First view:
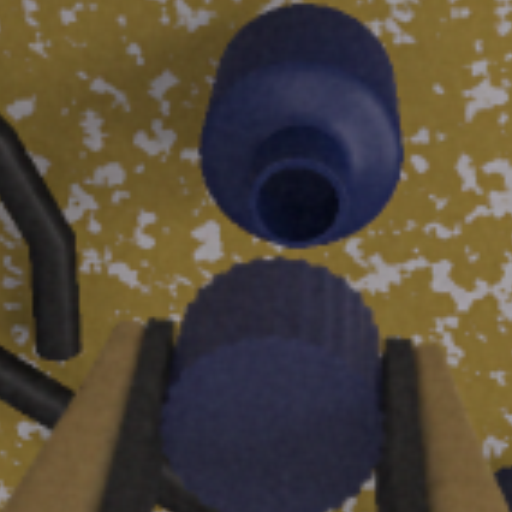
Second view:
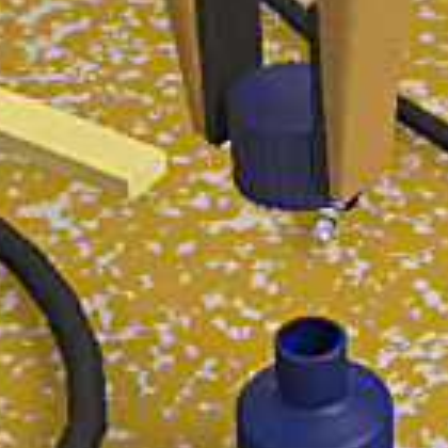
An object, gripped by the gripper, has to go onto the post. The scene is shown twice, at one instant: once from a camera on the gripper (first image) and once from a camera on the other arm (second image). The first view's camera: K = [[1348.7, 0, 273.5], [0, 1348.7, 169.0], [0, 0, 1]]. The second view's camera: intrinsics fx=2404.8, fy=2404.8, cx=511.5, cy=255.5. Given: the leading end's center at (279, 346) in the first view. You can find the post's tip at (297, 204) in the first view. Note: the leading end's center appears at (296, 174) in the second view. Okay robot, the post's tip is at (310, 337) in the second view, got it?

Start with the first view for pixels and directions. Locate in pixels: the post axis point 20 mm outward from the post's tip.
(291, 298)
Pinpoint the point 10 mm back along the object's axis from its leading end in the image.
(273, 413)
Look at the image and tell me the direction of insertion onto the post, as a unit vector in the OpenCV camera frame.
[0.04, -0.40, 0.92]
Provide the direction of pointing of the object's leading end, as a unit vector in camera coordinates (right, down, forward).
[0.04, -0.40, 0.92]
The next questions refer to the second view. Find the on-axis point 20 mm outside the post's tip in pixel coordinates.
(304, 225)
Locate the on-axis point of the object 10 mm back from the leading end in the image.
(293, 113)
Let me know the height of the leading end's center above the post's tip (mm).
28 mm
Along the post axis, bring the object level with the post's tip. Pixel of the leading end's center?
(305, 336)
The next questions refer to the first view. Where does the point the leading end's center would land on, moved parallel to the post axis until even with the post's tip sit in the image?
(290, 205)
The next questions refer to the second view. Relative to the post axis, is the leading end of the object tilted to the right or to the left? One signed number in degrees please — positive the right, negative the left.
0
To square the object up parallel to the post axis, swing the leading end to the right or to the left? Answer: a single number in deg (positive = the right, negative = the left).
0
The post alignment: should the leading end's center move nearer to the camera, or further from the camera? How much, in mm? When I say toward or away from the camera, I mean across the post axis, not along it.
0 mm
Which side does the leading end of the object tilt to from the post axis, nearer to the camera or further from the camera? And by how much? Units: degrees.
0°
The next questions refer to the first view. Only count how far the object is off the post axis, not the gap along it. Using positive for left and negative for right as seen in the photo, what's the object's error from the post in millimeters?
+1 mm
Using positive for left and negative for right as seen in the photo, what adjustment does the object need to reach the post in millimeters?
-1 mm
